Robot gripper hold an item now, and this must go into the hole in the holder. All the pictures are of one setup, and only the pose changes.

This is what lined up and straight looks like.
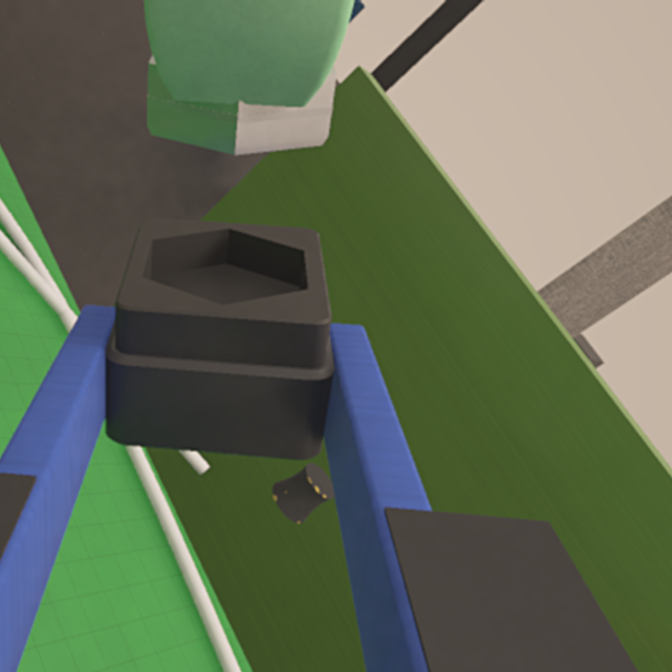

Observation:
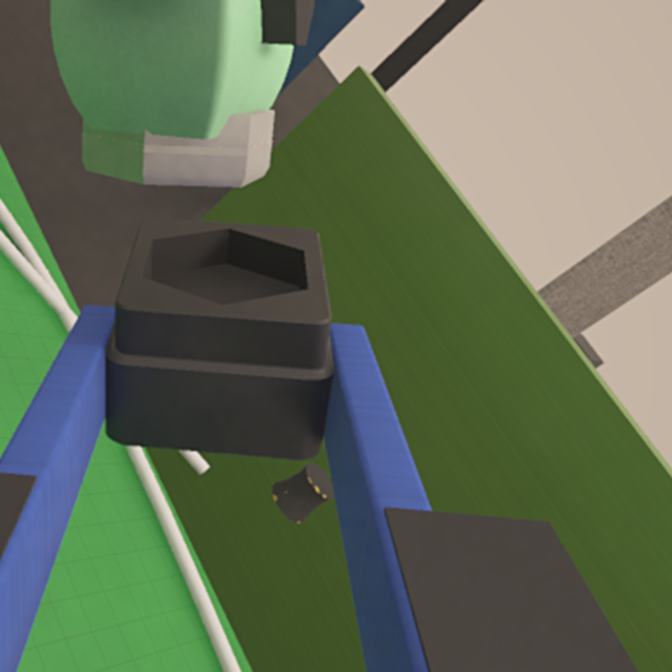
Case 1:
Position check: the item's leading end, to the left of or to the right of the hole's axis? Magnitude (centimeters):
Left, 0.85 cm
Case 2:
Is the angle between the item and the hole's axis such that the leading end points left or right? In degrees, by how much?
Left, 1°
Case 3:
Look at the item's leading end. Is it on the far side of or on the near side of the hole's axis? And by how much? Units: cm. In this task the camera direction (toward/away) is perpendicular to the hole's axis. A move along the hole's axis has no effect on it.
Far side, 0.06 cm
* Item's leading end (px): [176, 173]
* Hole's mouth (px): [226, 263]

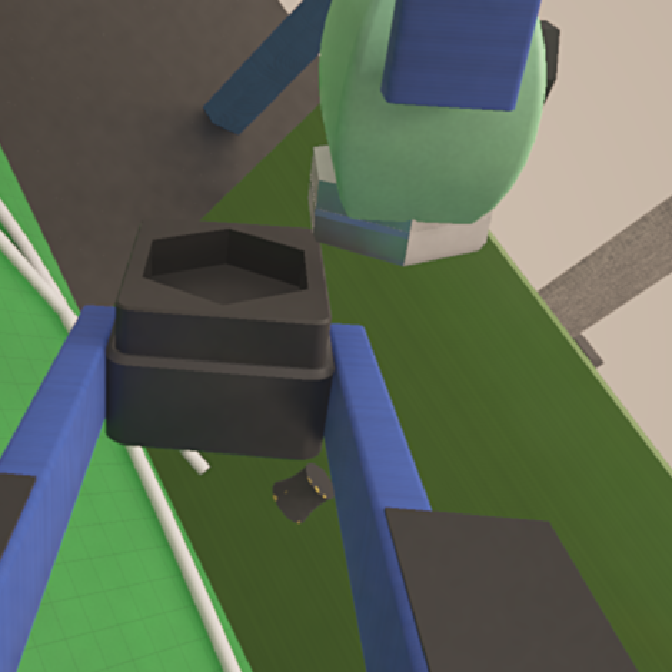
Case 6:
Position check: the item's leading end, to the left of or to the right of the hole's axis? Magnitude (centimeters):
Right, 2.44 cm
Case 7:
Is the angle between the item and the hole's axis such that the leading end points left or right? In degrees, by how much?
Right, 1°
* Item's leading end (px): [390, 227]
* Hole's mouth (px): [226, 263]

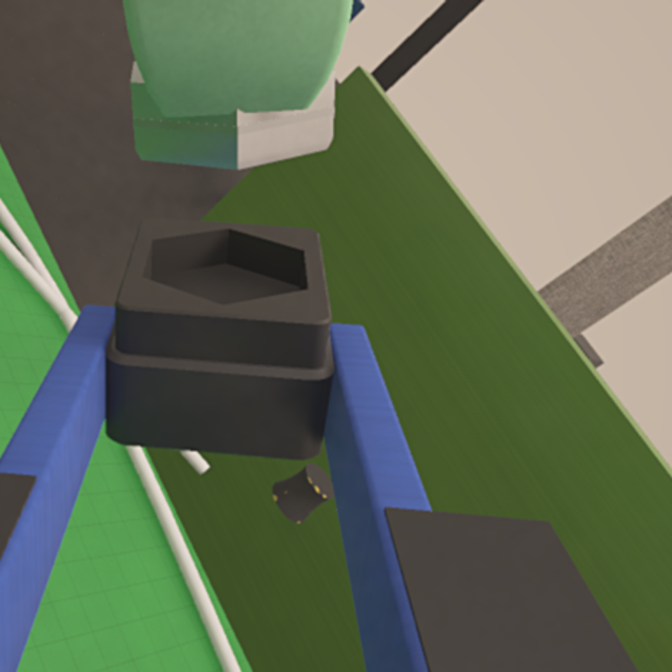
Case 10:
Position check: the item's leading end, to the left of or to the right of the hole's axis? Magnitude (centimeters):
Left, 0.08 cm
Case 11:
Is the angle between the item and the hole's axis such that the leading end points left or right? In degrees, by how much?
Right, 5°
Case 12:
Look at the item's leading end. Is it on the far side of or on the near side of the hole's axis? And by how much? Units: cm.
Near side, 1.05 cm
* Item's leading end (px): [230, 140]
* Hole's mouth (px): [226, 263]

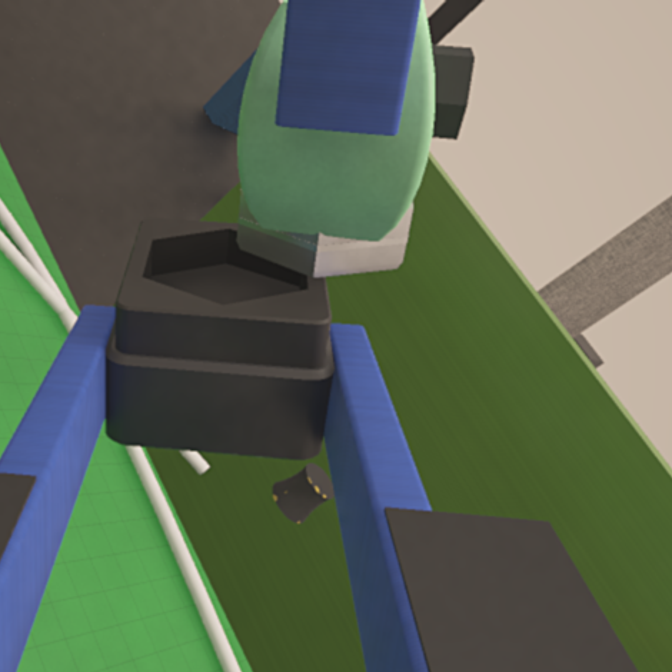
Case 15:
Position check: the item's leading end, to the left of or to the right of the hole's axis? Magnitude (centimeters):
Right, 1.43 cm
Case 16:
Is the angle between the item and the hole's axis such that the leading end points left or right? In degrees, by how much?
0°
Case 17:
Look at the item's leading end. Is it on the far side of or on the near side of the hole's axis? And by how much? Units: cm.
Far side, 0.41 cm
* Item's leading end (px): [320, 241]
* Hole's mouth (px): [226, 263]
